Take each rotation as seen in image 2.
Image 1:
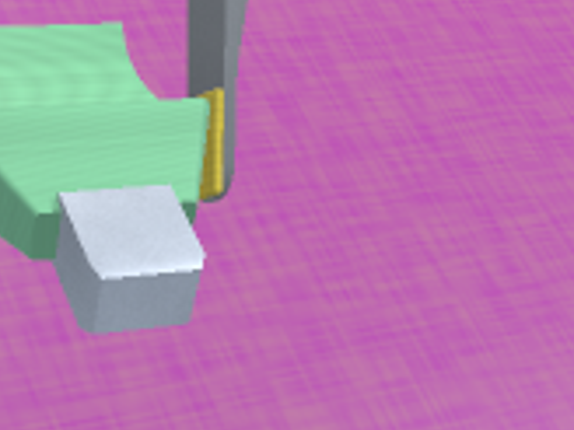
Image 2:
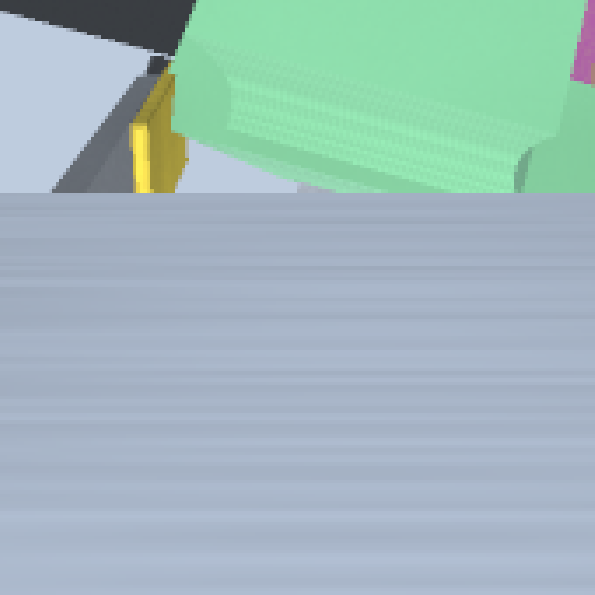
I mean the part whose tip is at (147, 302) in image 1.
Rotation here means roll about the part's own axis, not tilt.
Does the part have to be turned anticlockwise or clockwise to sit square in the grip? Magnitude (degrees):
16° anticlockwise
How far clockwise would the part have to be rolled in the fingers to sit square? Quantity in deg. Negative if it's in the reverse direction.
-16
